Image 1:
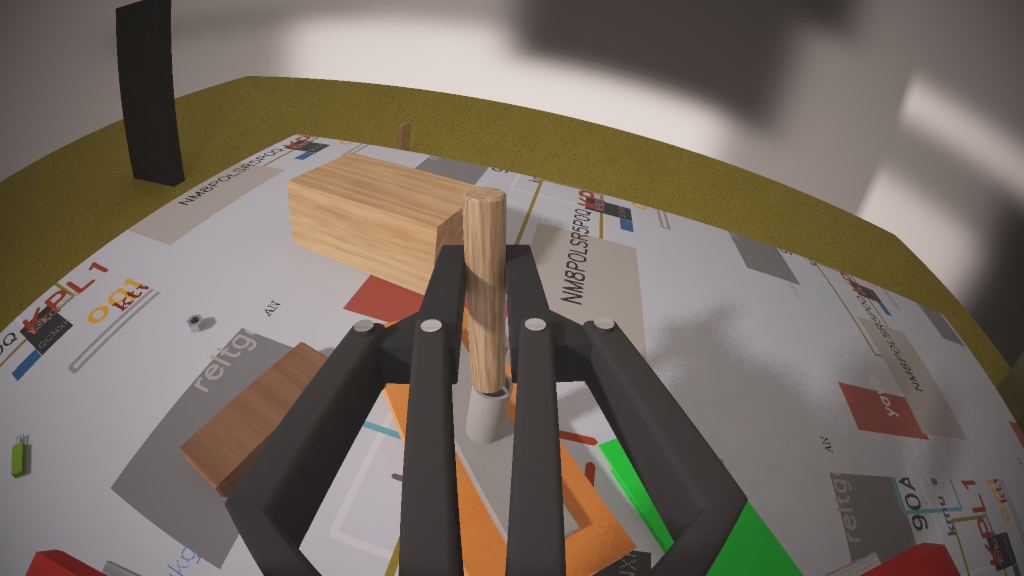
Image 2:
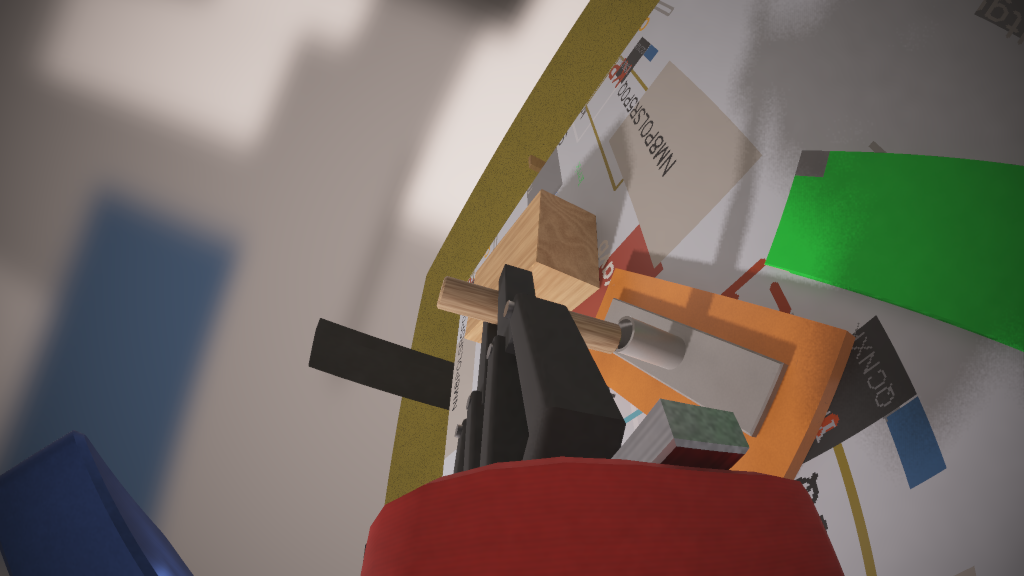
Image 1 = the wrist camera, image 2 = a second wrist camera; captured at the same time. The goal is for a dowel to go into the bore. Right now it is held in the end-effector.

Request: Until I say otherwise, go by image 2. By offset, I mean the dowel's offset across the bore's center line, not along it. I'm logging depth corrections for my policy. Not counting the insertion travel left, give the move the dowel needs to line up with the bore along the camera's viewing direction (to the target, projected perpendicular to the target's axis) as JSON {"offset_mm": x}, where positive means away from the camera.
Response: {"offset_mm": 1.0}
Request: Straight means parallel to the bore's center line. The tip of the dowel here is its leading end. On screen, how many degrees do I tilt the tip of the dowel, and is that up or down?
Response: 5°, down
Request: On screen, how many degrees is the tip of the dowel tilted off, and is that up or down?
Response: 5°, up
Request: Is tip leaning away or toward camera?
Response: toward
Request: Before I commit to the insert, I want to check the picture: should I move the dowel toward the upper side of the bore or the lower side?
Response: Move it toward the upper side in the picture.
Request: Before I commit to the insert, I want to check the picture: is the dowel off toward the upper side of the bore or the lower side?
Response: It's off toward the lower side in the picture.
